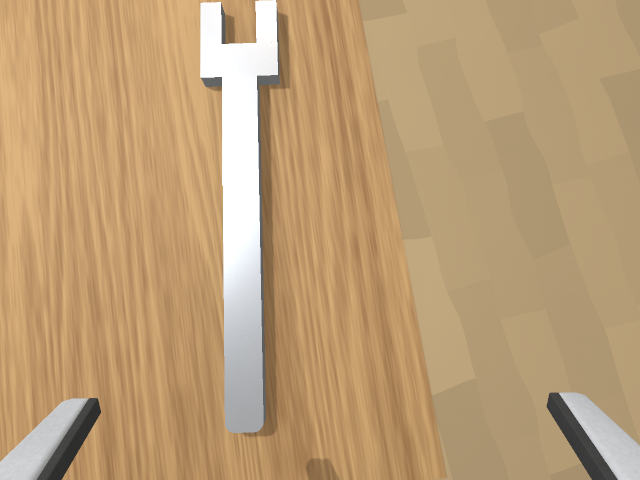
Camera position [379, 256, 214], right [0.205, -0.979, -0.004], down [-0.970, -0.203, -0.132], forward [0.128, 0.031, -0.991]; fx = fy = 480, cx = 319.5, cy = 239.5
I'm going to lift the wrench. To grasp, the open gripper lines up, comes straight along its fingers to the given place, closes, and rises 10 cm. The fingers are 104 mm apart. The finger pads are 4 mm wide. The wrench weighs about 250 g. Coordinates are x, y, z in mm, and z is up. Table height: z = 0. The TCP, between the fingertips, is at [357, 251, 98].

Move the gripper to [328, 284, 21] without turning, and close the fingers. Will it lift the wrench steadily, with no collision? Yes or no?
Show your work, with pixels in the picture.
Open fingertips: [89, 421] and [358, 418]
Their height above the table: 21 mm
Way in: clear.
Between the pads: nothing. They close 12 mm short of it.
Answer: No

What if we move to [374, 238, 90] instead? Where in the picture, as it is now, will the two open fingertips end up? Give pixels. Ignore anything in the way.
[182, 342] and [592, 337]

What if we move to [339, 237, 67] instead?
[178, 455] and [534, 451]

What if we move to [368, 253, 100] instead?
[99, 355] and [545, 349]

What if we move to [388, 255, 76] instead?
[151, 274] and [512, 270]

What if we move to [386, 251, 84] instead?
[153, 283] and [538, 278]
